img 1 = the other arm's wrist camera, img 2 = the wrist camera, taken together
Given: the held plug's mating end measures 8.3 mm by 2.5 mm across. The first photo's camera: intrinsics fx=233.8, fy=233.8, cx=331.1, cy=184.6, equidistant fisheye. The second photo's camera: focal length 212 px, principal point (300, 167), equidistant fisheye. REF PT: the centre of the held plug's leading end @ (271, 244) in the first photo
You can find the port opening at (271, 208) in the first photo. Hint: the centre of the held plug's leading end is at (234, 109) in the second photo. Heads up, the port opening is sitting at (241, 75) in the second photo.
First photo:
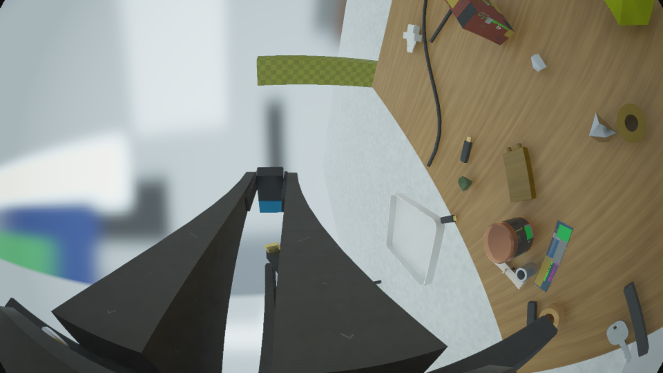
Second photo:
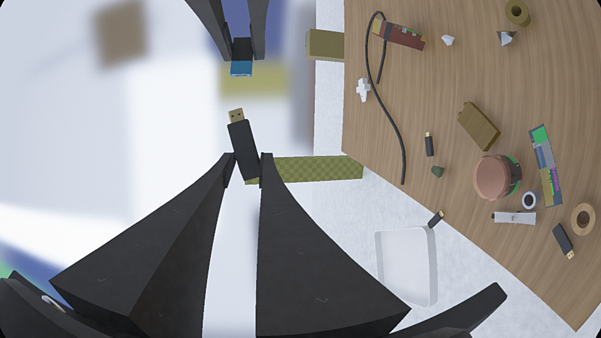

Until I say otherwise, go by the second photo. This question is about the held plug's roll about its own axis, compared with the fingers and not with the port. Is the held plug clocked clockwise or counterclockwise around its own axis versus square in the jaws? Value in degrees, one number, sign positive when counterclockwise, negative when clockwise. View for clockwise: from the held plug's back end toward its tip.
0.1

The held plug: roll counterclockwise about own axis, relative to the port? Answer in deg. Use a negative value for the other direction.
0.0

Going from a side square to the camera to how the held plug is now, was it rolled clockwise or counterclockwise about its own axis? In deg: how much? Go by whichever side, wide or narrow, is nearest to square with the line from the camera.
Can't tell exactly from this view: somewhere between 20.0° clockwise and 11.0° counterclockwise. I'd look again from closer, or from another side.

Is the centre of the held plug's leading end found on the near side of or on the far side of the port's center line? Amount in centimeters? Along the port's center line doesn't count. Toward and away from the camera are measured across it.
0.75 cm to the near side

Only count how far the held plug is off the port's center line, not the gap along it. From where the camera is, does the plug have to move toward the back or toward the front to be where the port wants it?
back

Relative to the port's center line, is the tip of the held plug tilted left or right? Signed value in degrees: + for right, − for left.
-16.0

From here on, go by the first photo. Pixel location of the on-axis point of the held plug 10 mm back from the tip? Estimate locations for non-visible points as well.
(276, 253)

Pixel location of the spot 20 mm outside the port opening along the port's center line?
(273, 232)

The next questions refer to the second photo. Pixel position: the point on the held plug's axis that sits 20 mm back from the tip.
(244, 145)

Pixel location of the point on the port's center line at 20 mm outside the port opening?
(239, 108)

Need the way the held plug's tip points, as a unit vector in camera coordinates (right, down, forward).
[-0.25, -0.95, -0.17]

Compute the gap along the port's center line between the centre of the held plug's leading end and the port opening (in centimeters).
2.14

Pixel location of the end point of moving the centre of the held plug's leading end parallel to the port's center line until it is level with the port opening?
(236, 71)

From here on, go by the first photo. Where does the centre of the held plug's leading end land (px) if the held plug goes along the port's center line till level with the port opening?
(268, 219)

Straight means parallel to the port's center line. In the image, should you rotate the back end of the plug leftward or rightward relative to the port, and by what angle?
Leftward, 16.2°

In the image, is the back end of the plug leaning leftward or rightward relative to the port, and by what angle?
Rightward, 16.2°
